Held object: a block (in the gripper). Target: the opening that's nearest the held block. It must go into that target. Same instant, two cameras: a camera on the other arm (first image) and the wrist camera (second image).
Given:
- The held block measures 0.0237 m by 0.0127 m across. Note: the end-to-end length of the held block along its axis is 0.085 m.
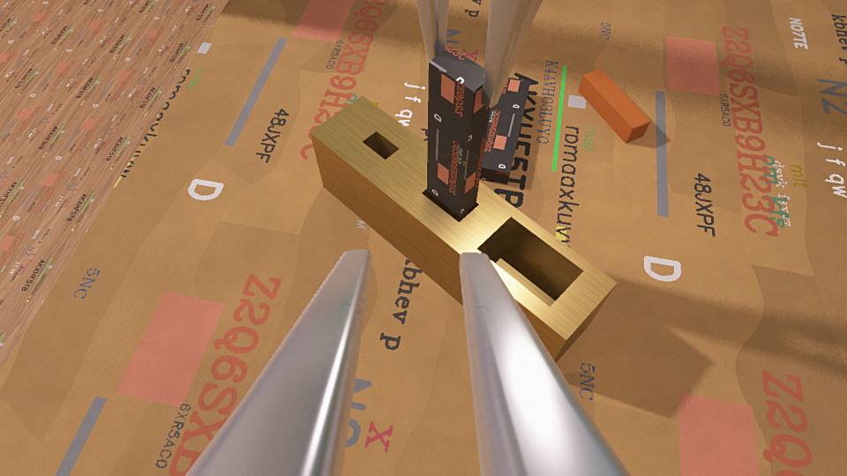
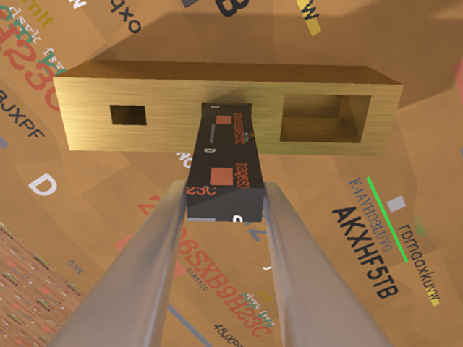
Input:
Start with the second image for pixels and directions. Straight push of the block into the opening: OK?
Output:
Yes. It's lined up and straight, so slide it straight in.
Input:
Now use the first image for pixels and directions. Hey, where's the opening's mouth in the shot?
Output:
(450, 198)
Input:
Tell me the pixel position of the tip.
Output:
(451, 196)
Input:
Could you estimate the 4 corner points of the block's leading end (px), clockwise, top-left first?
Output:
(426, 190), (443, 177), (476, 202), (460, 216)
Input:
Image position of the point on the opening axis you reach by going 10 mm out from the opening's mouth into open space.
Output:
(451, 187)
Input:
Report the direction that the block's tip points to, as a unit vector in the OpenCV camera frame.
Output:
[0.00, 0.52, 0.86]
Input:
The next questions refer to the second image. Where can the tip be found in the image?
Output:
(226, 116)
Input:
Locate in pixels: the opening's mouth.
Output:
(226, 117)
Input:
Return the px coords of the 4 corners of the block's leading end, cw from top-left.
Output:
(204, 104), (249, 105), (247, 128), (204, 127)
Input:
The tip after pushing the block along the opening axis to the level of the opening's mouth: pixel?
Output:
(226, 115)
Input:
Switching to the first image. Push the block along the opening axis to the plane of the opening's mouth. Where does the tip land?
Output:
(451, 197)
